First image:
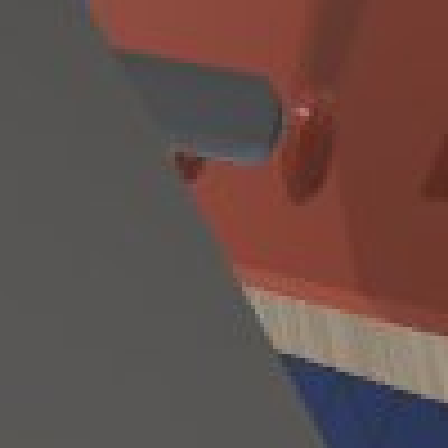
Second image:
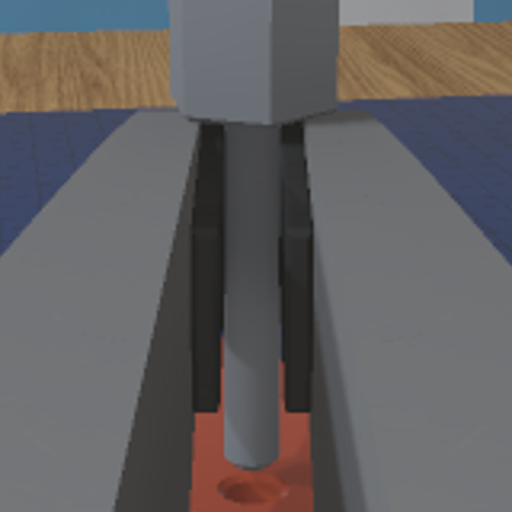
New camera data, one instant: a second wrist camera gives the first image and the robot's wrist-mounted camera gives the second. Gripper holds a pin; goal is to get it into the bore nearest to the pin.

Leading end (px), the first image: x=268, y=121
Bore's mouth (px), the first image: x=308, y=145
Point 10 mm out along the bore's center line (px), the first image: x=141, y=109
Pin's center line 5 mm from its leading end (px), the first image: x=187, y=106
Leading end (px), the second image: x=252, y=461
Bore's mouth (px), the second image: x=252, y=488
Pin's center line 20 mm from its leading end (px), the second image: x=252, y=266
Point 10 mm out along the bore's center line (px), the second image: x=252, y=389
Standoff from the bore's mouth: 2.0 mm
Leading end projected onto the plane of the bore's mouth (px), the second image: x=252, y=481
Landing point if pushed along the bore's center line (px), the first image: x=302, y=128
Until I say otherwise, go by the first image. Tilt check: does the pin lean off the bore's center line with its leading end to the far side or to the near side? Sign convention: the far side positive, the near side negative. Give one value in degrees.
3
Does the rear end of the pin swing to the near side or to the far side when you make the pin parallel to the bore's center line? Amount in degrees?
3° to the far side
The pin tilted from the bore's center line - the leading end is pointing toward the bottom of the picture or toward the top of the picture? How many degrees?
2° up
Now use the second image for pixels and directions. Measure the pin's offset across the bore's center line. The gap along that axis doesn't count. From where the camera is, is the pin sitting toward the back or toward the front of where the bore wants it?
back
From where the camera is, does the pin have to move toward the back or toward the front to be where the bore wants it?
front
